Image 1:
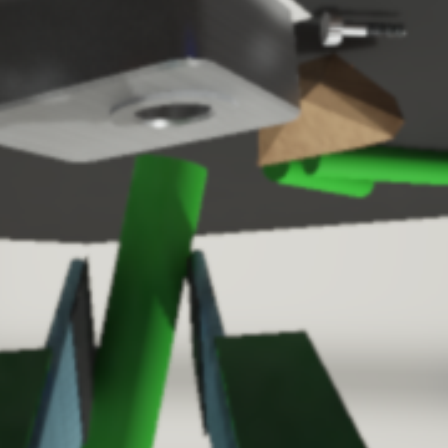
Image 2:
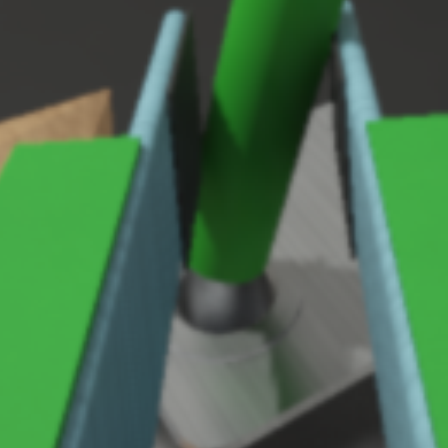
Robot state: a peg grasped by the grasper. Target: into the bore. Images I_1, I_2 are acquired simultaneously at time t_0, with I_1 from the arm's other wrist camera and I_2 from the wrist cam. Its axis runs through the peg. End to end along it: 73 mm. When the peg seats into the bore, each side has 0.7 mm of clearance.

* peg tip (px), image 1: x=171, y=164
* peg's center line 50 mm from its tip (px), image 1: x=122, y=409
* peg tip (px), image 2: x=224, y=246
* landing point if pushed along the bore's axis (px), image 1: x=167, y=115
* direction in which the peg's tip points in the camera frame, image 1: [0.20, -0.97, 0.12]
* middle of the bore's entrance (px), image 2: x=223, y=289
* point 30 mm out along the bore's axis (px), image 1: x=184, y=260
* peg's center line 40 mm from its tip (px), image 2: x=274, y=54
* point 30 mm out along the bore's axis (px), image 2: x=205, y=157
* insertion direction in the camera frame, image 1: [-0.07, -0.99, 0.14]
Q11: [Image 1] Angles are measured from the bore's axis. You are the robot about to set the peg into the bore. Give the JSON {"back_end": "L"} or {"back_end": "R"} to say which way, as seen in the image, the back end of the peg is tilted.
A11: {"back_end": "L"}
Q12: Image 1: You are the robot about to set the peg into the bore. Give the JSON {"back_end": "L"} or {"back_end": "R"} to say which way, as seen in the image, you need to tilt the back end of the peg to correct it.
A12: {"back_end": "R"}
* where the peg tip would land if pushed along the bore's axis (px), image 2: x=230, y=289
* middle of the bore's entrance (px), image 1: x=173, y=115
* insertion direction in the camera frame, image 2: [0.07, 0.82, 0.56]
